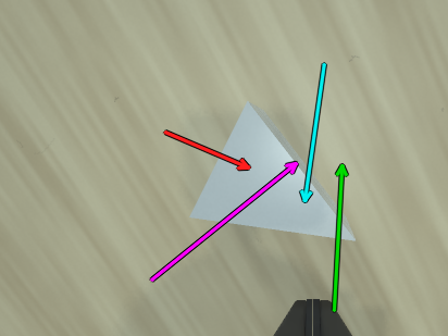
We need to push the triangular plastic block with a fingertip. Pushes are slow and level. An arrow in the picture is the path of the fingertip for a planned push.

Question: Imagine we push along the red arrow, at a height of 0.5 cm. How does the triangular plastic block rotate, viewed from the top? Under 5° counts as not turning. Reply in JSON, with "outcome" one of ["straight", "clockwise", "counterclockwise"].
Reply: {"outcome": "straight"}
